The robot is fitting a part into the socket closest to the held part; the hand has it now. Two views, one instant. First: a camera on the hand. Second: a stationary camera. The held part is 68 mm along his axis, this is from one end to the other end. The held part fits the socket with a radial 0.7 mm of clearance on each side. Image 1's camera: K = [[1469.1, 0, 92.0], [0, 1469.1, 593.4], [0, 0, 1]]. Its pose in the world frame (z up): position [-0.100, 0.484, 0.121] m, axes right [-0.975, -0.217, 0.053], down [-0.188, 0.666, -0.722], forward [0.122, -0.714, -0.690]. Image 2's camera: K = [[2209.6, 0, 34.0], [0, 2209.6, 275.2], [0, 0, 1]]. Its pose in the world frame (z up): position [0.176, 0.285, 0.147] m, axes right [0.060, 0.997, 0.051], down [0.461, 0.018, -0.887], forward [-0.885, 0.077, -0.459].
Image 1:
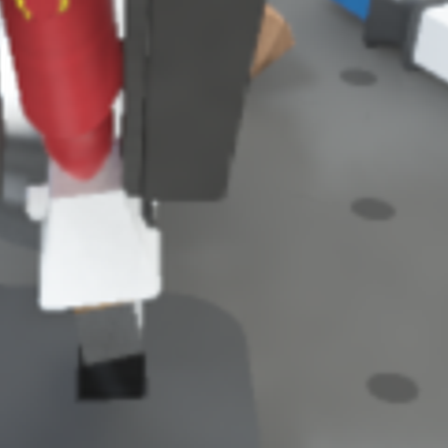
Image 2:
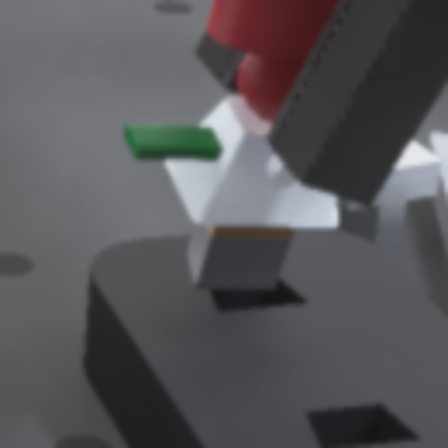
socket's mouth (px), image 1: x=111, y=373
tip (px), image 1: x=113, y=333
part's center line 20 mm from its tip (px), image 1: x=90, y=198
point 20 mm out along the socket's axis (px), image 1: x=122, y=229
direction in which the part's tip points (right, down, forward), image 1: [0.14, 0.64, 0.75]
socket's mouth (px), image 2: x=252, y=292
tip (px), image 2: x=225, y=272
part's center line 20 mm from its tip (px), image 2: x=266, y=144
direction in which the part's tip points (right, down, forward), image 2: [-0.20, 0.79, 0.58]
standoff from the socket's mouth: 3.2 mm
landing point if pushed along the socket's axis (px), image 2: x=223, y=294
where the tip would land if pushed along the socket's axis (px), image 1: x=112, y=355

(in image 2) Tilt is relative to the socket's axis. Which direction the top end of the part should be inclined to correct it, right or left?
It should be inclined to the left.

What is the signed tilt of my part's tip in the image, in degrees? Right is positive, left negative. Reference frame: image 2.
-9.9°

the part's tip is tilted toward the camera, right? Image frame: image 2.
no

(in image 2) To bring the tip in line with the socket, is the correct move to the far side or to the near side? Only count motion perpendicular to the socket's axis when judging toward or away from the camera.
far side

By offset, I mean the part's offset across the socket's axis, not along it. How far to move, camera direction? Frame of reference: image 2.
1.5 mm away from the camera.
